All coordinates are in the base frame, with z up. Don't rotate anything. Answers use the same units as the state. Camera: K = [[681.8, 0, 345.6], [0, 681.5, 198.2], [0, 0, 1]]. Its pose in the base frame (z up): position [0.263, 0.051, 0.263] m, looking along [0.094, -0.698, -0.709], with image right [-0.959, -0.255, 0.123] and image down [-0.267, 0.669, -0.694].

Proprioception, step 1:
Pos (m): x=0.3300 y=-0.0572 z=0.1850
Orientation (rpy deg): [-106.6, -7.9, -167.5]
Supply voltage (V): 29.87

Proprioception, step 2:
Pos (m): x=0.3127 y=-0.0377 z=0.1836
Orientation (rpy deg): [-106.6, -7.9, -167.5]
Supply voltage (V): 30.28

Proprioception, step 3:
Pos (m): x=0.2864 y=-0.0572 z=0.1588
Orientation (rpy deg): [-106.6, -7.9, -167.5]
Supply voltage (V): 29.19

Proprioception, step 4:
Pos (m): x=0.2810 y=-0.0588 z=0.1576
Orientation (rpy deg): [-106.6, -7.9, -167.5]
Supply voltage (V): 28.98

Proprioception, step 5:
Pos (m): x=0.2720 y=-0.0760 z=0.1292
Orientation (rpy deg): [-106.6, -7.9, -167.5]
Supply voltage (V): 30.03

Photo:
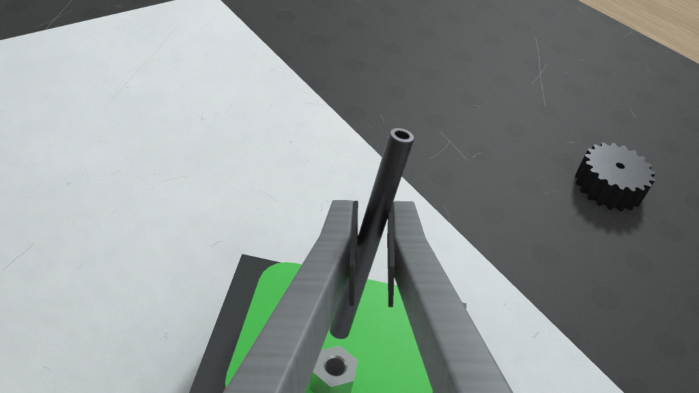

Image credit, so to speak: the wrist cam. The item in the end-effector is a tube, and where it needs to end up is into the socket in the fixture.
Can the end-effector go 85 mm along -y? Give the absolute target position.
x=0.2720 y=-0.1610 z=0.1292
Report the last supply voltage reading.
30.03 V
